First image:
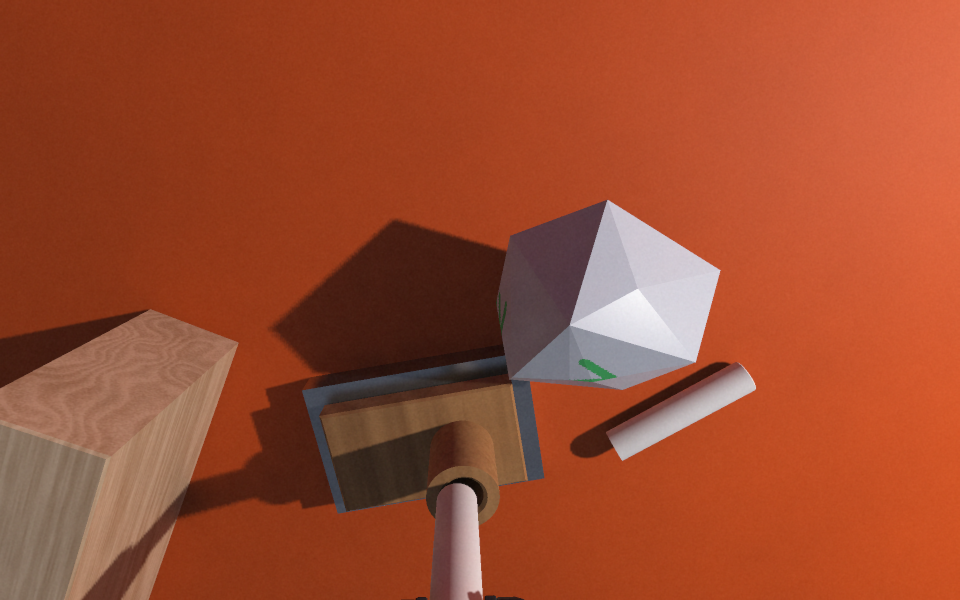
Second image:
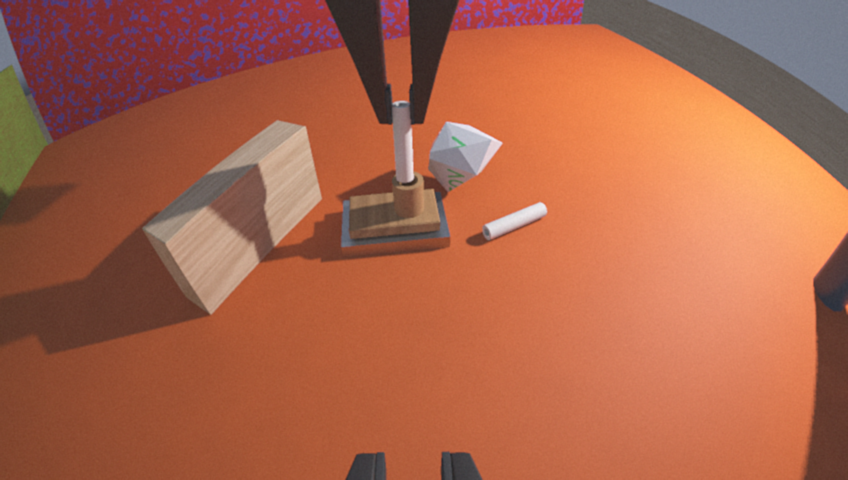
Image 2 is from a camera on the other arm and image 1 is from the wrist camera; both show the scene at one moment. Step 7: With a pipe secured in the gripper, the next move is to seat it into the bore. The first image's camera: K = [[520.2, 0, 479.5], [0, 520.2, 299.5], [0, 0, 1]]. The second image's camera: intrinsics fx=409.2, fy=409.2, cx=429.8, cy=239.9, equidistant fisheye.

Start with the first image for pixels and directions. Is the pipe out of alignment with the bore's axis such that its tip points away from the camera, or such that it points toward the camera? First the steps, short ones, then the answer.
If it were straight, the pipe would be seen about 37° from end-on
It's seen about 33° from end-on
Its rear end leans 37 - 33 = 4° toward the camera, so its tip points away from the camera
=> away
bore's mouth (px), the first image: (463, 498)
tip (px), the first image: (456, 501)
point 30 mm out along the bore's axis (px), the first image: (464, 581)
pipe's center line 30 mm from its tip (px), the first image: (456, 577)
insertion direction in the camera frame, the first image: [-0.04, -0.28, 0.96]
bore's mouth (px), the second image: (407, 180)
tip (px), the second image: (404, 177)
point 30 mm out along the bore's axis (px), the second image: (405, 142)
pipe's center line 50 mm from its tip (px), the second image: (401, 109)
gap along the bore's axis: 1.7 mm
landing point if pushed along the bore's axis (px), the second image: (405, 179)
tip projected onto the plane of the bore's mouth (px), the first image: (456, 497)
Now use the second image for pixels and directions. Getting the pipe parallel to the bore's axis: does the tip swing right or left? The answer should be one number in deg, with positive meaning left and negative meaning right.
0
